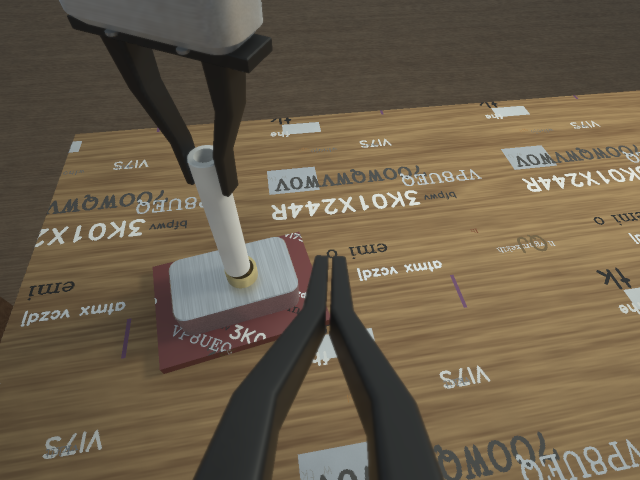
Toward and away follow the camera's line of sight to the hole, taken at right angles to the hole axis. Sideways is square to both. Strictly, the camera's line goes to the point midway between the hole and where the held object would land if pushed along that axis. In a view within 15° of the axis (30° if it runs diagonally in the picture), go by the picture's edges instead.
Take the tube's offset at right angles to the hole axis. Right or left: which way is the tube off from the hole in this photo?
It's off to the left.
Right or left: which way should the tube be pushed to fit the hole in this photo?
It should be pushed to the right.
